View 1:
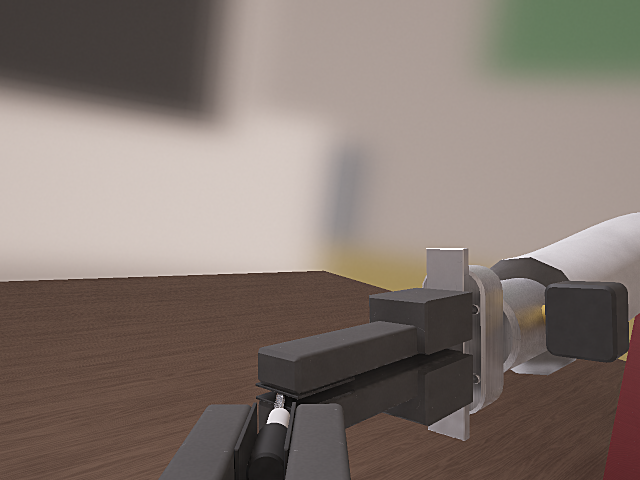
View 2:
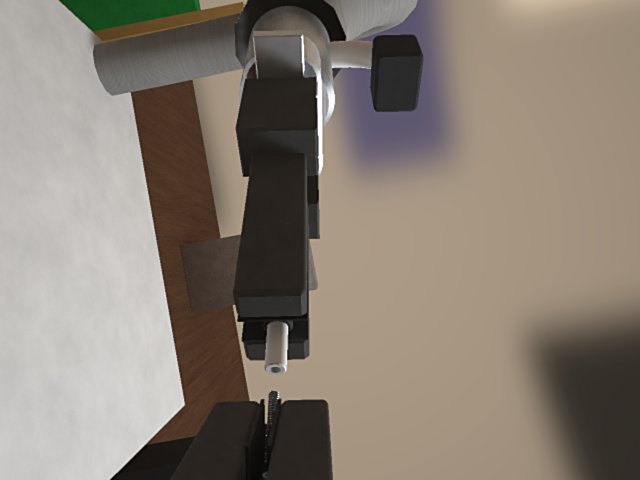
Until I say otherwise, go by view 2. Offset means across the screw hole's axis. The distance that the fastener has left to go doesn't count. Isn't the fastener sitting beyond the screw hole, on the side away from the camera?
Yes
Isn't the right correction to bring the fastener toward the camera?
Yes
